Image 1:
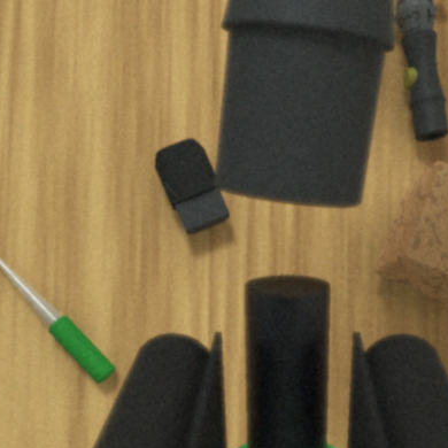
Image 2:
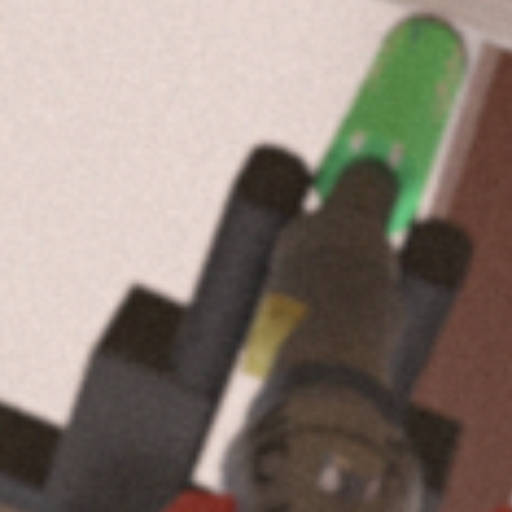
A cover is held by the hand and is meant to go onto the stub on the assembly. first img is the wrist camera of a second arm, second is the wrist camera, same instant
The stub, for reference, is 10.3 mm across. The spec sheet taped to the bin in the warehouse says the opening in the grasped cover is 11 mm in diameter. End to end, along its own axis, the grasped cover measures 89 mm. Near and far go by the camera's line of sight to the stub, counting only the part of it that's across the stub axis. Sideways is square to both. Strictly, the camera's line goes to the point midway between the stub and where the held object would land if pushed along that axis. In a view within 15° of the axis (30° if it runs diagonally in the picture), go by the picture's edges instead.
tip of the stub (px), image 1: (287,285)
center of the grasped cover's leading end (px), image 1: (287,195)
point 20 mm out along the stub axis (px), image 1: (287,109)
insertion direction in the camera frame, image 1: [0.00, 0.96, 0.28]
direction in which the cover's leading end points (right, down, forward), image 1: [-0.12, 0.95, 0.28]
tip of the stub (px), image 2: (346,238)
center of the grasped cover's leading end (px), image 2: (335,263)
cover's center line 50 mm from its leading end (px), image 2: (325,431)
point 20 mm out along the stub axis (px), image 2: (325,287)
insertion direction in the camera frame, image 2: [0.08, -0.51, 0.86]
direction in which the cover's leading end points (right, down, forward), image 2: [-0.04, -0.55, 0.83]
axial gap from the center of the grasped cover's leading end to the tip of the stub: 10.6 mm
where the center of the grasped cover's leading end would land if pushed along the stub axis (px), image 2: (346,238)
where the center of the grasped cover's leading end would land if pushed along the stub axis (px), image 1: (287,285)
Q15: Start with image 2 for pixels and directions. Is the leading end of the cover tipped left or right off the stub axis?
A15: left
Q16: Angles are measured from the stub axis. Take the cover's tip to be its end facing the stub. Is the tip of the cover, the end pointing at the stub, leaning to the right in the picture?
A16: No
